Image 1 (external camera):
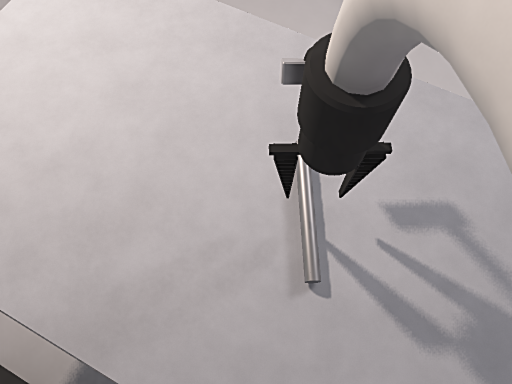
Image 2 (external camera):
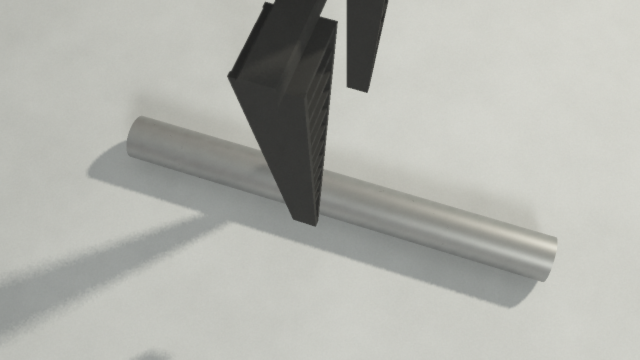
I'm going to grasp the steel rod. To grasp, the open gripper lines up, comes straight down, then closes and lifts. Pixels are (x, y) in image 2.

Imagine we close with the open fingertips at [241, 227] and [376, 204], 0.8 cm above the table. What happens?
A finger hits the steel rod on the way in.
